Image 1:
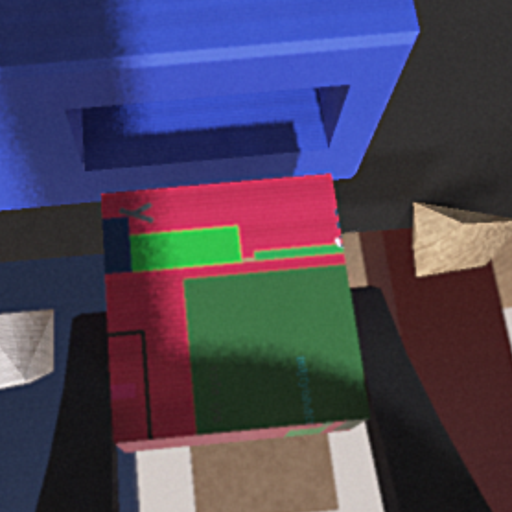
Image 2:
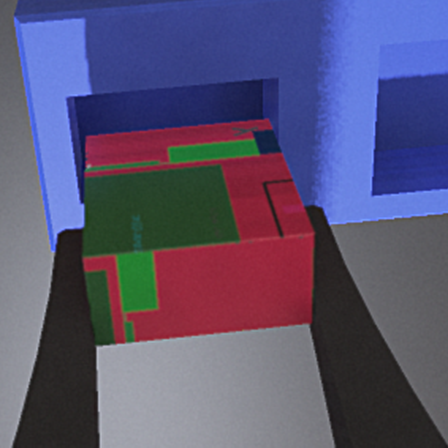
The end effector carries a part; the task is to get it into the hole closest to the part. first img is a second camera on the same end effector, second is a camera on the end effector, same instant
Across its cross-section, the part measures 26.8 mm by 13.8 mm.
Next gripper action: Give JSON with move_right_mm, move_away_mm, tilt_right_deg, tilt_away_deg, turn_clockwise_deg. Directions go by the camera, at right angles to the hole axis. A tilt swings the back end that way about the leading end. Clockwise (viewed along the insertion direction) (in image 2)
{"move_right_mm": 0.0, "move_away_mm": 1.2, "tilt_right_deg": 0, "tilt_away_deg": 0, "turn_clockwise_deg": 0}
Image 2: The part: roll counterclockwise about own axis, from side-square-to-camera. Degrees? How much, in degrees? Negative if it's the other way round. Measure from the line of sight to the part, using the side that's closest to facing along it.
-5.0
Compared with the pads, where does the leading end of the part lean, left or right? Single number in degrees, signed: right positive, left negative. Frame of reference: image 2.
-0.3
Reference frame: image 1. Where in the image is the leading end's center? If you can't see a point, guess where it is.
[215, 201]
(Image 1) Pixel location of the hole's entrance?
[207, 131]
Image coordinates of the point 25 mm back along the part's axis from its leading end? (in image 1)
[237, 414]
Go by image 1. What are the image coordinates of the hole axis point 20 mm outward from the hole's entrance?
[225, 288]
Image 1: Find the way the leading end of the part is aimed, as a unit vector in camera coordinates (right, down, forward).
[-0.09, -0.91, 0.40]
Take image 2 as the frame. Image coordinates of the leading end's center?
[180, 167]
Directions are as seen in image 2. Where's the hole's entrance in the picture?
[176, 142]
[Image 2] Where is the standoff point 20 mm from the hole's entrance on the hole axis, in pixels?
[188, 217]
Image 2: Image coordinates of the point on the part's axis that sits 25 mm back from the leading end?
[199, 278]
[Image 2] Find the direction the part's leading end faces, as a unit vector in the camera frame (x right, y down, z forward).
[-0.08, -0.42, 0.90]
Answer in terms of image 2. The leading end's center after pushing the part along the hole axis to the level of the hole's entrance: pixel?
[175, 136]
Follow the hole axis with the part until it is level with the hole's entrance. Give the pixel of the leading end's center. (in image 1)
[208, 134]
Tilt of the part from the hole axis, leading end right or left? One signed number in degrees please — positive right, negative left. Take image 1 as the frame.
0.3
